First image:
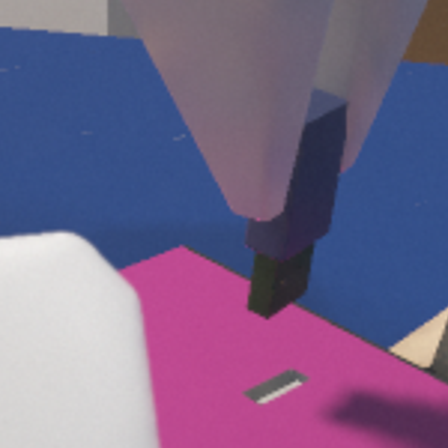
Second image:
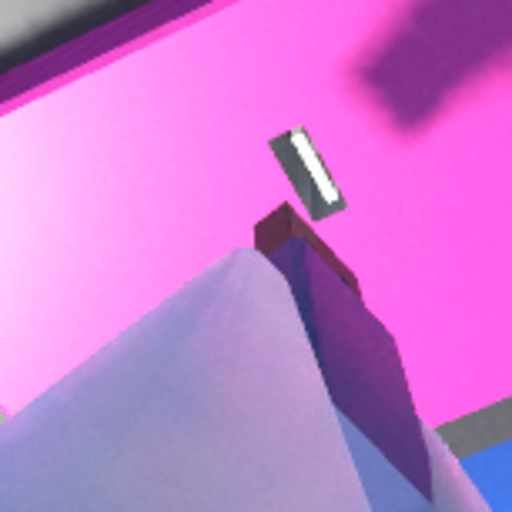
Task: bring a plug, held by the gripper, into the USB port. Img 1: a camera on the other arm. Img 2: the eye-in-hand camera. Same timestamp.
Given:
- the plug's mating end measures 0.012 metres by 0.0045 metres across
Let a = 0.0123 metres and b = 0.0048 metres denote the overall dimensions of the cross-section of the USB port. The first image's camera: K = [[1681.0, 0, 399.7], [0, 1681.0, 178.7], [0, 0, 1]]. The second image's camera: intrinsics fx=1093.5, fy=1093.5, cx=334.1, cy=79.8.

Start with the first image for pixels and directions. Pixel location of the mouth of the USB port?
(276, 386)
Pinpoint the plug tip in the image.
(276, 301)
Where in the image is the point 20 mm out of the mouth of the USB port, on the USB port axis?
(281, 282)
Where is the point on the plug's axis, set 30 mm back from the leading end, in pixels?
(303, 140)
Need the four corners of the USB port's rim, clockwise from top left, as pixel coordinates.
(240, 393), (291, 368), (311, 379), (260, 404)
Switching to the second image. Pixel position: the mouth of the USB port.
(308, 174)
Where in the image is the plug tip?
(306, 252)
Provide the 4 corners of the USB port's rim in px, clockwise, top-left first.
(265, 140), (303, 123), (349, 207), (313, 223)
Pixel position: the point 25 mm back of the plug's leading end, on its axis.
(329, 392)
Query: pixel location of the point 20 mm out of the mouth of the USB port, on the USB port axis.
(312, 268)
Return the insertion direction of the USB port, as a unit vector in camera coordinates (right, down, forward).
[-0.04, -0.39, 0.92]
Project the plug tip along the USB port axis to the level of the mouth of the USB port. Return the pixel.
(303, 178)
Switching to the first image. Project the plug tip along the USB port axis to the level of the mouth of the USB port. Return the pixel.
(272, 384)
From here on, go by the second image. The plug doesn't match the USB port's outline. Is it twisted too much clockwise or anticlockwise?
anticlockwise
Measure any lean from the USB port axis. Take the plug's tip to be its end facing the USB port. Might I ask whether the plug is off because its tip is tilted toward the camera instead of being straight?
No
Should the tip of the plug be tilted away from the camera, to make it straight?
No
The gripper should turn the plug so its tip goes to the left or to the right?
So the tip goes to the right.
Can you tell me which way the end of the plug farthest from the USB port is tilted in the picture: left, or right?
Right
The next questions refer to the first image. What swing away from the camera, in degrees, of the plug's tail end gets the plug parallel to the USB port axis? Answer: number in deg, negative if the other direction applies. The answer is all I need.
2
